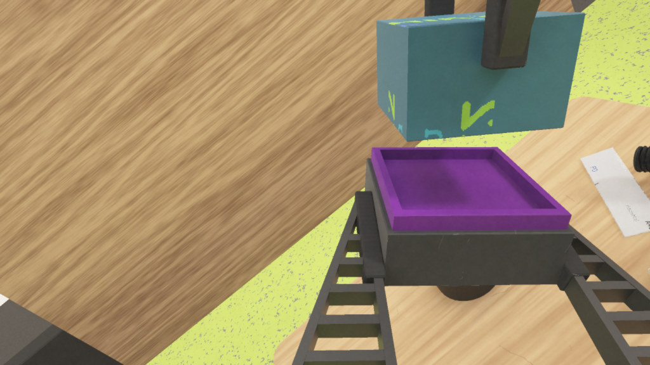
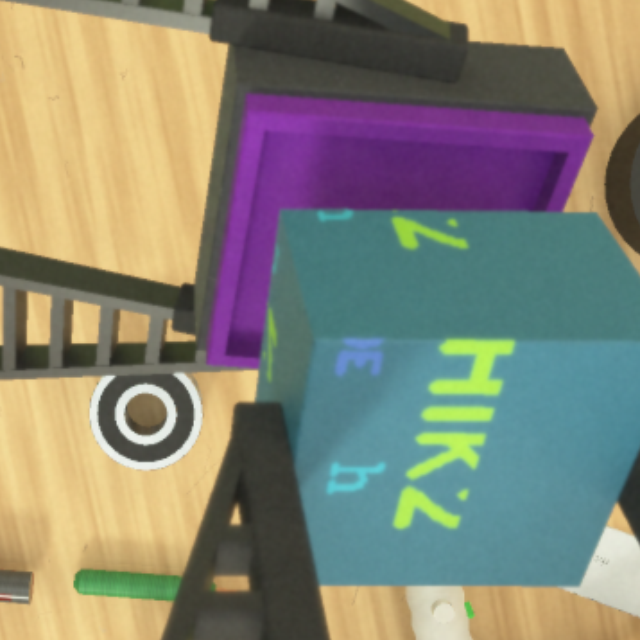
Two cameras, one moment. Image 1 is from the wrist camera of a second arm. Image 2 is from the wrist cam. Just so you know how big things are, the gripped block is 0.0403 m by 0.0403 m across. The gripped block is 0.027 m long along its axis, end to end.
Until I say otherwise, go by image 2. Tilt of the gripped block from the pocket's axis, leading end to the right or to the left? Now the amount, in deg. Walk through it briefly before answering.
Leading end at [408, 336]
20 mm back along its center line: [445, 435]
If it were straight, that would be at [434, 443]
The difference has a component of 12.0 px to the right
At about 8.37 px/mm, that's 12.0 / 8.37 = 1.4 mm
Its rear end leans asin(1.4 / 20) = 4° that way, so its leading end points to the left
=> left, 4°
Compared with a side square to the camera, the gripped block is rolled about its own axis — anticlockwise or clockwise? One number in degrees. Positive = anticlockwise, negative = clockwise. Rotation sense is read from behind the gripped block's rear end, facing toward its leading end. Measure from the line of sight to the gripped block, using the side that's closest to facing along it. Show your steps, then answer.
Across its leading end, its midline runs from [262, 335] to [553, 337]
Square to the camera, that would run from [270, 384] to [556, 284]
So it's rolled about 26° clockwise
=> -26
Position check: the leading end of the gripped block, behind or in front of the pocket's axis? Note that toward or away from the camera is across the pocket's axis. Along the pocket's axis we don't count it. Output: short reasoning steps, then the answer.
Image 2: leading end at [408, 336], pocket at [382, 262]
Image 1: leading end at [456, 114], pocket at [455, 174]
Let g be the gap along the axis, d the offset away from image 2's camera, and s the offset to the right in image 2
s ≈ 1.2 mm
In image 2 it looks 10.7 mm out along the axis: 0.63 g + 0.78 d = 10.7
In image 1 it looks 17.9 mm out along the axis: 0.91 g + 0.3 d + 0.3 s = 17.9
Solving: g = 20.1 mm, d = -2.5 mm
=> in front
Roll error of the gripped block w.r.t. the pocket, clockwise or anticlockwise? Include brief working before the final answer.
Across its leading end, its midline runs from [262, 335] to [553, 337]
Matched to the pocket, that would run from [263, 330] to [551, 342]
So it's rolled about 2° anticlockwise
=> anticlockwise
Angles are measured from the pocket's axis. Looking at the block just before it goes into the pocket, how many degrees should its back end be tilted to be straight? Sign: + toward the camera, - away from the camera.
-3°
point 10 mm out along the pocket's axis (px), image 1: [460, 146]
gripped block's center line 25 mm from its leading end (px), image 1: [462, 25]
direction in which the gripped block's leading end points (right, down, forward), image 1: [0.07, 0.91, 0.42]
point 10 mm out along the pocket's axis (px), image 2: [392, 304]
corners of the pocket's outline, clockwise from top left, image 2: [264, 130], [569, 152], [481, 374], [224, 356]
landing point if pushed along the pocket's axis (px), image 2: [386, 247]
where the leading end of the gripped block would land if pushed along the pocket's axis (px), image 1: [446, 174]
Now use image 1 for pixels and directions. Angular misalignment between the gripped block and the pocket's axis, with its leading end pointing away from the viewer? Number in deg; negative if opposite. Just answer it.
-1
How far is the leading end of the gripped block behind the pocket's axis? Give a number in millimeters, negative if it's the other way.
-1.0
